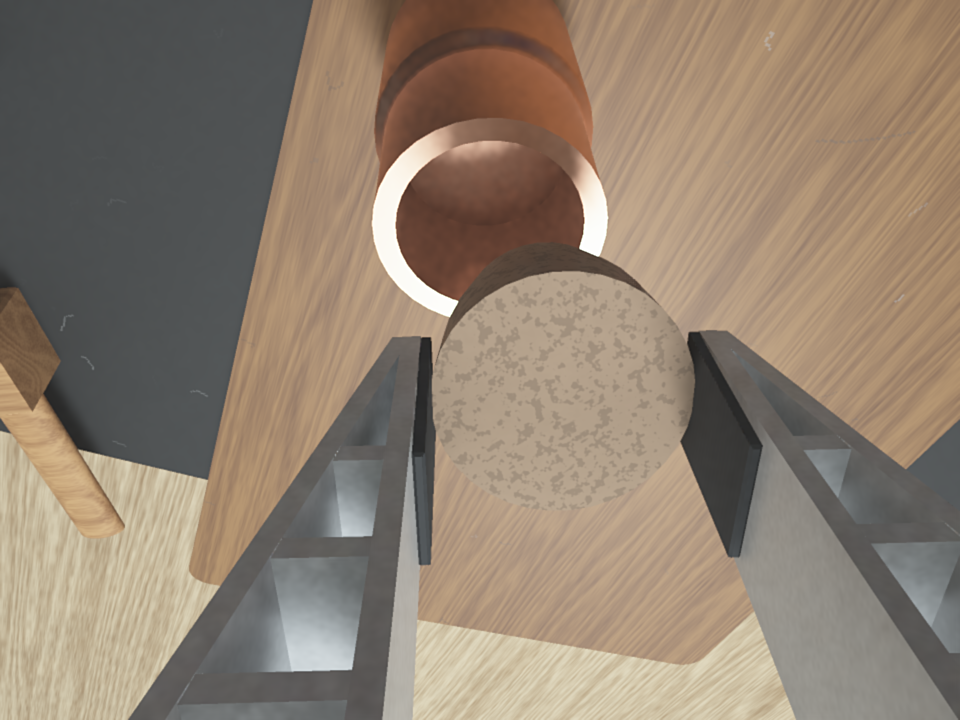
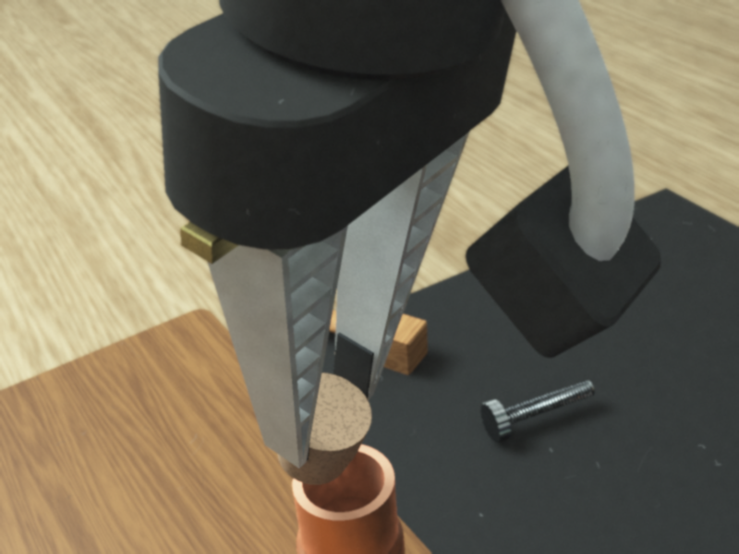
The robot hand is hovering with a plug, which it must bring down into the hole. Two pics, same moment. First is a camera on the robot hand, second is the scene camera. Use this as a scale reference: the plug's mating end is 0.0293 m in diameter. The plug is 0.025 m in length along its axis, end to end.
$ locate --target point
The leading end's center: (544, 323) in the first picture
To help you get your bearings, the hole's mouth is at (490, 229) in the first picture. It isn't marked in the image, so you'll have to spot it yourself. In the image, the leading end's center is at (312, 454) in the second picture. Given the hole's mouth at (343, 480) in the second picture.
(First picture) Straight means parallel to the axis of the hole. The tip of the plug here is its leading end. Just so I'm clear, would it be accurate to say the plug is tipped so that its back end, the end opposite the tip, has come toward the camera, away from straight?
Yes
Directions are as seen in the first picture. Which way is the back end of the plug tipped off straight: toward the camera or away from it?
The back end is tipped toward the camera.
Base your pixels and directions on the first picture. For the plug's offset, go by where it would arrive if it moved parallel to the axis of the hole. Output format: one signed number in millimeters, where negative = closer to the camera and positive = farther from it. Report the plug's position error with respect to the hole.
6.9
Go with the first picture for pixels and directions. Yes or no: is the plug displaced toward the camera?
No
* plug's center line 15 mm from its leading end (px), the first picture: (554, 363)
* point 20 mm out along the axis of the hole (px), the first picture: (495, 307)
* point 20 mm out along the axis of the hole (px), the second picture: (338, 439)
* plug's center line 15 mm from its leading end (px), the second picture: (319, 429)
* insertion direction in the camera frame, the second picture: [0.06, 0.82, 0.57]
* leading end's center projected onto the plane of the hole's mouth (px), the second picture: (317, 486)
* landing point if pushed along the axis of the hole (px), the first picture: (535, 261)
